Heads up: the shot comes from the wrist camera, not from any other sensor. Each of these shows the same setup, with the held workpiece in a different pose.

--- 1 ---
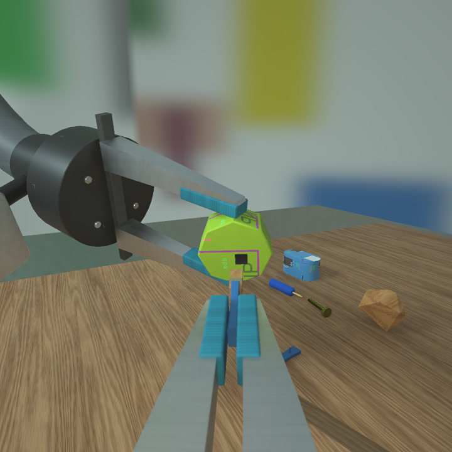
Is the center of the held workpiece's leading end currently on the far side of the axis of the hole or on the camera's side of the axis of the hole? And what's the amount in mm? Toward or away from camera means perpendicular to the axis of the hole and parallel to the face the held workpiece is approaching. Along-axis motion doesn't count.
far side, 0.6 mm

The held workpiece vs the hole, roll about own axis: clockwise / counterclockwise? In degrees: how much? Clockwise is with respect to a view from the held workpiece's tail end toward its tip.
0 degrees

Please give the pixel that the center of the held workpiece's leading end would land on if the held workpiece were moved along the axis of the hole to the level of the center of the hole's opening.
(237, 260)

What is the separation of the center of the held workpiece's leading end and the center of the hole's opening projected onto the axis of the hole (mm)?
11.1 mm

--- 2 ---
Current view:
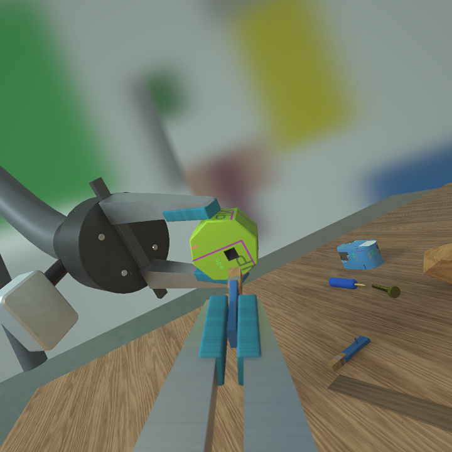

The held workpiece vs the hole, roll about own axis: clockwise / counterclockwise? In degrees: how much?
clockwise, 17 degrees

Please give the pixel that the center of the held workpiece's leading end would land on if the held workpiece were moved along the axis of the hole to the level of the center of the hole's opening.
(238, 254)

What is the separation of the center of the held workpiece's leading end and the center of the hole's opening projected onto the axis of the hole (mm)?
16.5 mm

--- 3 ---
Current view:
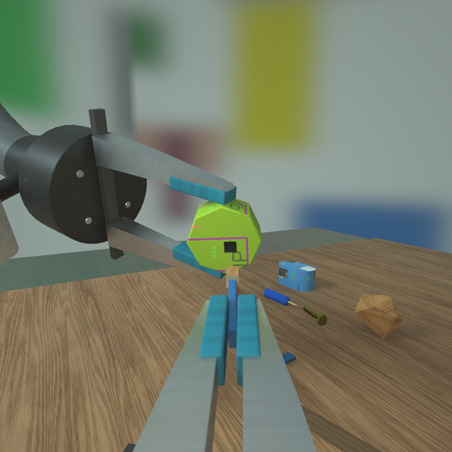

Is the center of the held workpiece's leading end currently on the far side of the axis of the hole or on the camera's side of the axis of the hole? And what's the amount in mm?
far side, 6.2 mm

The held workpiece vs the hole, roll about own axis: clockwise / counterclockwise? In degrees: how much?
0 degrees

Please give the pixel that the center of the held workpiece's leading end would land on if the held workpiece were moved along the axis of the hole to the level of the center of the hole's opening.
(233, 257)

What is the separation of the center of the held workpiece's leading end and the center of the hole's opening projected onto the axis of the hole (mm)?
12.5 mm

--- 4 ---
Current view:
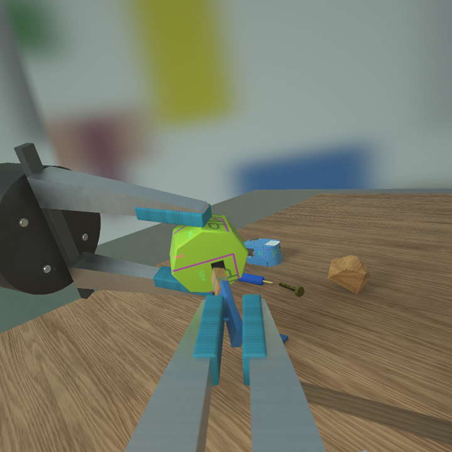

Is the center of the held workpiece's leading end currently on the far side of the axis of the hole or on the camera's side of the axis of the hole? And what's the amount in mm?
far side, 0.4 mm

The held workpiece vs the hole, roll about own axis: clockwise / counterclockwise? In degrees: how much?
clockwise, 24 degrees

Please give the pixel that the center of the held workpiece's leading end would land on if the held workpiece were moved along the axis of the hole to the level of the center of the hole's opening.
(216, 268)

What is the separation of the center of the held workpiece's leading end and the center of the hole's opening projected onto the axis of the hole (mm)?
2.3 mm

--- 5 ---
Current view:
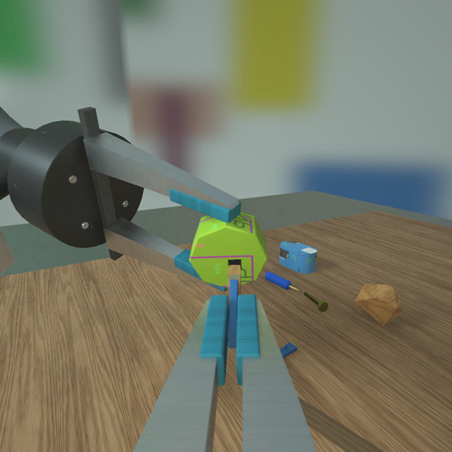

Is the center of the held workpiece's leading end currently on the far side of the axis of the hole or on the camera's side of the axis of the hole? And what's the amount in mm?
0.0 mm

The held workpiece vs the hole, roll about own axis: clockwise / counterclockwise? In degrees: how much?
0 degrees

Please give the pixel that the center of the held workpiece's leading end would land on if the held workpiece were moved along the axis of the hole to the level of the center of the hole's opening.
(234, 264)

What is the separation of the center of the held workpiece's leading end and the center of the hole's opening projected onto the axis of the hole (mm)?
2.9 mm

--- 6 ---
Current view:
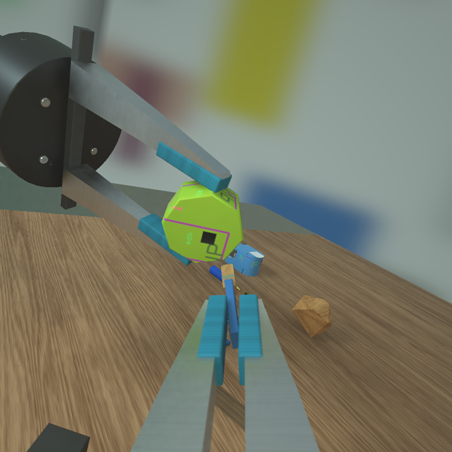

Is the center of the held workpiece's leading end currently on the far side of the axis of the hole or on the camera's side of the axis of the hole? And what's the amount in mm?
far side, 15.1 mm

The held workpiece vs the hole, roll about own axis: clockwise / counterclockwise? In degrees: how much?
counterclockwise, 23 degrees

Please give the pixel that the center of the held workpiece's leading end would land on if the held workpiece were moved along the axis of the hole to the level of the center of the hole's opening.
(227, 263)

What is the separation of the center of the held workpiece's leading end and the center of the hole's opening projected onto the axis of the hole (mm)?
3.2 mm

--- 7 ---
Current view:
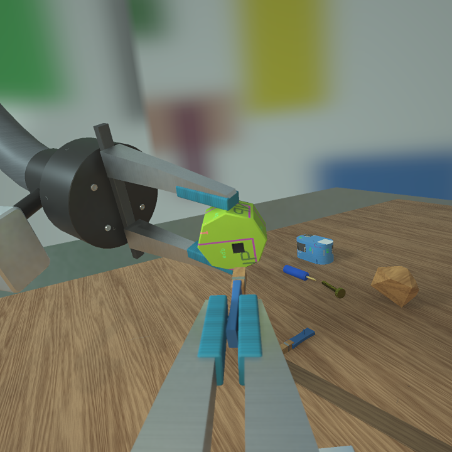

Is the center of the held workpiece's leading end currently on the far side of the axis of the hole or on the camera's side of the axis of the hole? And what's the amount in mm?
camera's side, 1.9 mm

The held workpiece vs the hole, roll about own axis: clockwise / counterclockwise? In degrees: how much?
clockwise, 2 degrees

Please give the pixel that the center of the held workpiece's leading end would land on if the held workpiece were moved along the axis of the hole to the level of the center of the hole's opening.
(241, 245)

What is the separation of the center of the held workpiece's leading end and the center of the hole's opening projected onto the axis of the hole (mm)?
22.7 mm

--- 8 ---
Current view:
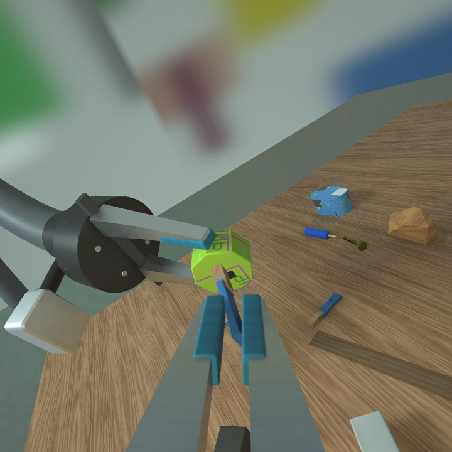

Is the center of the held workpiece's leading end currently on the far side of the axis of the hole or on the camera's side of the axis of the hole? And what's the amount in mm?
camera's side, 32.7 mm

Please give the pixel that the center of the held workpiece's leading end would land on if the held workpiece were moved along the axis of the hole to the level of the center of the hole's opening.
(217, 236)

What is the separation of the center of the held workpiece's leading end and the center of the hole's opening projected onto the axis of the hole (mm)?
23.8 mm
